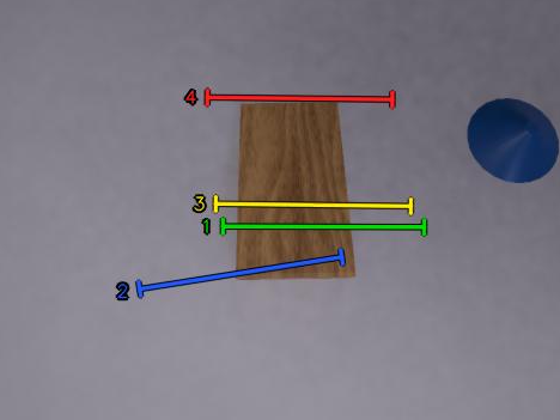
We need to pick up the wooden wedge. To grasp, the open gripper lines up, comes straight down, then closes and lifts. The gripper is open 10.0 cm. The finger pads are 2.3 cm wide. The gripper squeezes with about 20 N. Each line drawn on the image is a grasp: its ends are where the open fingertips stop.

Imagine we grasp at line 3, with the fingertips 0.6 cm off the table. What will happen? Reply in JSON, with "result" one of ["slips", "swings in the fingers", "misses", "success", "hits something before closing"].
{"result": "success"}
